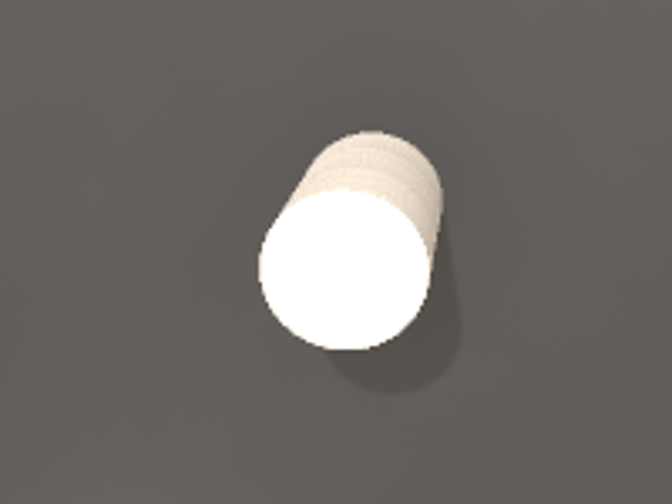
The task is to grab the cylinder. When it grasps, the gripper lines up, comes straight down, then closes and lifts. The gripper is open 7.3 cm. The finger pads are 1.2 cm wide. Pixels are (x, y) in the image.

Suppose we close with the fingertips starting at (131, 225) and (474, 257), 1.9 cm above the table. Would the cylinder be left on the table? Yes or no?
No
